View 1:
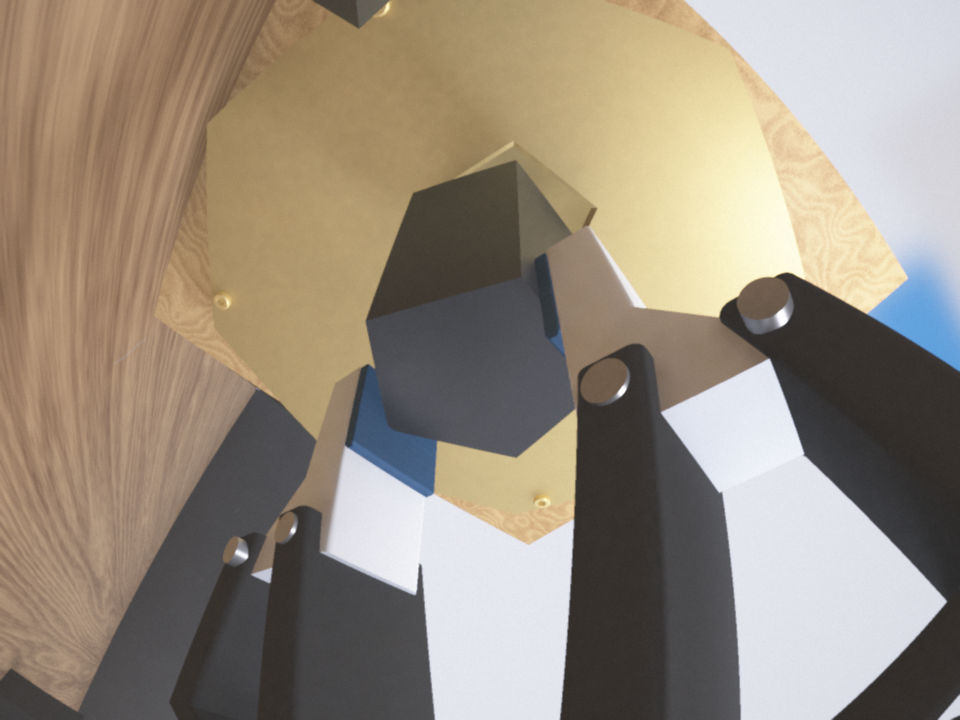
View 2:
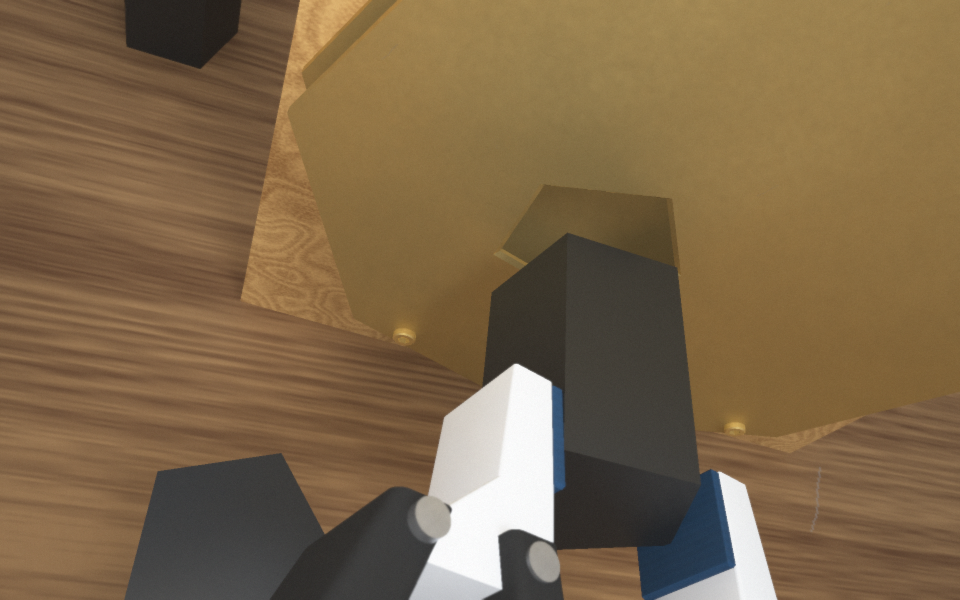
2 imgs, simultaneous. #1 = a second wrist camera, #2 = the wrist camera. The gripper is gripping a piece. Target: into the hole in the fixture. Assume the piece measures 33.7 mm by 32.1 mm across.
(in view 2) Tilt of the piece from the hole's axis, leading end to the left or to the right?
left
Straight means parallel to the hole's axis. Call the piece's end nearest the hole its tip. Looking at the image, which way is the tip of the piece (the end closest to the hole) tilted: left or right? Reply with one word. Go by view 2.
left
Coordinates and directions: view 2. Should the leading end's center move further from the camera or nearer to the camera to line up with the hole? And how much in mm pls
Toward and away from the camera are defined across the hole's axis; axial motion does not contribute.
nearer, 4 mm
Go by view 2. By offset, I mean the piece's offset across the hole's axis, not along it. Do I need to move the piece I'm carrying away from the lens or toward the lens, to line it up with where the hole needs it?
I need to move it toward the lens.
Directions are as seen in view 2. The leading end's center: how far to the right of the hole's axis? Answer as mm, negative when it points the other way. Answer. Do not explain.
0
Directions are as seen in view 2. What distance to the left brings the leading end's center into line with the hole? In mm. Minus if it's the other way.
0
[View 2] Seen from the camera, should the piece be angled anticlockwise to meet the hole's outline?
Yes
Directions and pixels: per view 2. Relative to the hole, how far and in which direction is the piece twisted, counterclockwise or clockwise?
It's twisted 16° clockwise.
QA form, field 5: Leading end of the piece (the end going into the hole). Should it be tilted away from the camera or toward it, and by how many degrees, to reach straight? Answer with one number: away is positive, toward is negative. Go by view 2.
-7°
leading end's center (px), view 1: [488, 238]
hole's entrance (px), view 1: [510, 226]
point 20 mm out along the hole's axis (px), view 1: [499, 268]
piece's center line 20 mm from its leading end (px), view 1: [484, 294]
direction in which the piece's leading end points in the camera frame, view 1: [0.04, -0.66, 0.75]
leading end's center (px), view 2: [587, 299]
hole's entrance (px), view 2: [591, 246]
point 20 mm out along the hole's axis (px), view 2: [588, 337]
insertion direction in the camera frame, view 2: [0.11, -0.83, 0.55]
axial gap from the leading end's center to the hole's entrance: 10 mm
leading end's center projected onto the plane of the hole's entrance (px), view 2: [588, 258]
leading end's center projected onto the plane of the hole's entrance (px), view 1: [494, 220]
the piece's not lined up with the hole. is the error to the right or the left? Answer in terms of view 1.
to the left
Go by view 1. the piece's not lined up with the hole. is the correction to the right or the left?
to the right
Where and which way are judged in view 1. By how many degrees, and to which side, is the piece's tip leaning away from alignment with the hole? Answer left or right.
7 degrees, left
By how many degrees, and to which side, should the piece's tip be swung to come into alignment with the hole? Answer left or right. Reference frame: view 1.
7 degrees, right
